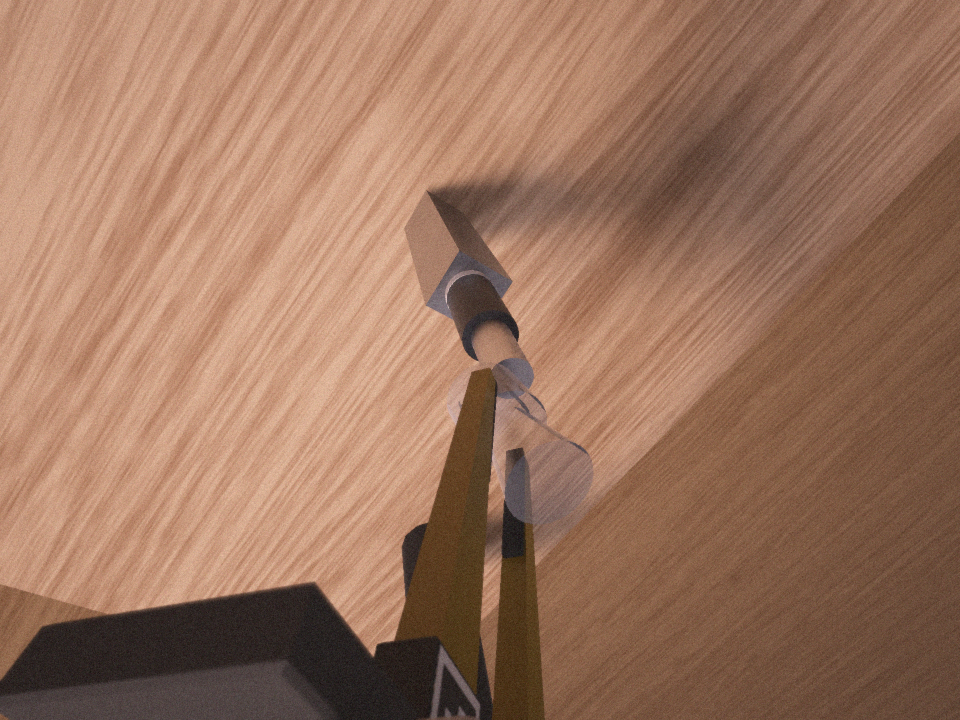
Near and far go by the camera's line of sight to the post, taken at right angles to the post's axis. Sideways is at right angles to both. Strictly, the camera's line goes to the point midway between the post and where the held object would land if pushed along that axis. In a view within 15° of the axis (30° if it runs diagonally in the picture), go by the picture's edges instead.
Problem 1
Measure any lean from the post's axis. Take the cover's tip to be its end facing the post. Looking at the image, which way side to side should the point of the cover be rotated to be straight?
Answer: Right
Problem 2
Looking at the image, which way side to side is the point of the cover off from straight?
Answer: Left
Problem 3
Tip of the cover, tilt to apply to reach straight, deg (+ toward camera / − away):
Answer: 2°
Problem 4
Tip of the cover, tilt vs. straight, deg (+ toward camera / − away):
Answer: -2°
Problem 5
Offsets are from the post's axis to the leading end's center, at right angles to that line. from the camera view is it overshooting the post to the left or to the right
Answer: to the left
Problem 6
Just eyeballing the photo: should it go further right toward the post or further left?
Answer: It should go further right.
